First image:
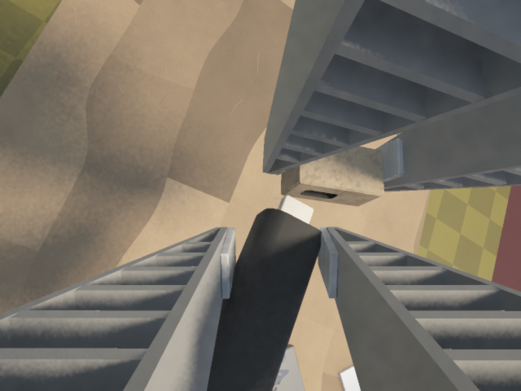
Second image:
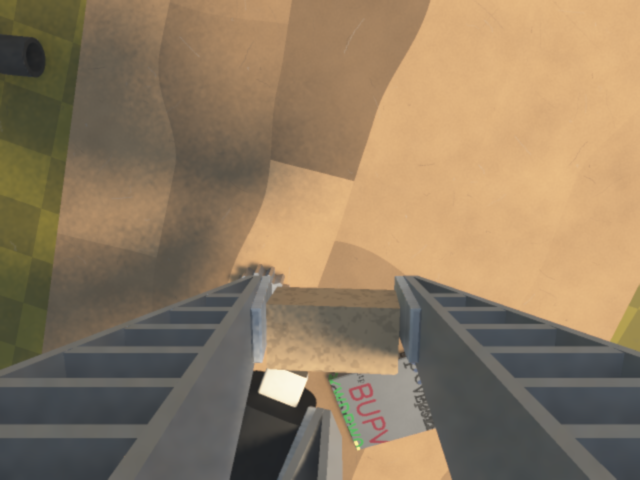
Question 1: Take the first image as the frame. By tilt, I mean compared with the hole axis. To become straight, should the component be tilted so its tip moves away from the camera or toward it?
It should be tilted so its tip moves toward the camera.
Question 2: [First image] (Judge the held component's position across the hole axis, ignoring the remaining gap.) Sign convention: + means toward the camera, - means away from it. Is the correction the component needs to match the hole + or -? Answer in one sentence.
The correction is -.
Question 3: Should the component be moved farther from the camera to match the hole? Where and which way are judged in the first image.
Yes
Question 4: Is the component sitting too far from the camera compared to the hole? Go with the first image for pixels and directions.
No
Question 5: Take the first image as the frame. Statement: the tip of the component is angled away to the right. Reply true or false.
true
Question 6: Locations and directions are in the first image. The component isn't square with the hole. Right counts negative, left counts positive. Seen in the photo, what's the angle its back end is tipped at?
18.5°
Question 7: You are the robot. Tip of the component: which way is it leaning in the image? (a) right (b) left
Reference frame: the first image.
a
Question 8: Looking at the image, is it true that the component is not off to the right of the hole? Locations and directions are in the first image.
Yes
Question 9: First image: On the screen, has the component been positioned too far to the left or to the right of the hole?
It has been positioned too far to the left.
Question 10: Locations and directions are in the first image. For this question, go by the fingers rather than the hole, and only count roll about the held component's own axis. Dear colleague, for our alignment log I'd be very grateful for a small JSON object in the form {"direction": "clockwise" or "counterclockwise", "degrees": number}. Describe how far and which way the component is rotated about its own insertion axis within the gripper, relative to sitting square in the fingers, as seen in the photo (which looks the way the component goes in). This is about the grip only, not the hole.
{"direction": "clockwise", "degrees": 21.8}
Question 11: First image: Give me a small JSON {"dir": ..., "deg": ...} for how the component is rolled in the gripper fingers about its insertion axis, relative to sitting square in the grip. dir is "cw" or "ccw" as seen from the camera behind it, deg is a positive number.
{"dir": "cw", "deg": 21.8}
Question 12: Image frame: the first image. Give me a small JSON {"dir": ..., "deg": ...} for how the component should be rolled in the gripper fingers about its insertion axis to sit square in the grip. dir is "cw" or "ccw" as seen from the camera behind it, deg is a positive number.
{"dir": "ccw", "deg": 21.8}
